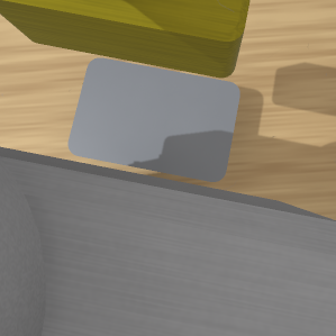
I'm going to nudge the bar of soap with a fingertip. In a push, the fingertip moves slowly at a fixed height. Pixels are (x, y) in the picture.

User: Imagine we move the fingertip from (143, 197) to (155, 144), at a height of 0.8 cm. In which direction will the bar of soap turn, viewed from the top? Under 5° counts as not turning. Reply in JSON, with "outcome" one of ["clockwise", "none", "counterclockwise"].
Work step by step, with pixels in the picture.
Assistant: In the picture, it goes mostly up.
The center of mass is at (158, 122).
The push's line passes through the center of mass.
Pushing up, through the center of mass, slides it with almost no turn.
Answer: {"outcome": "none"}
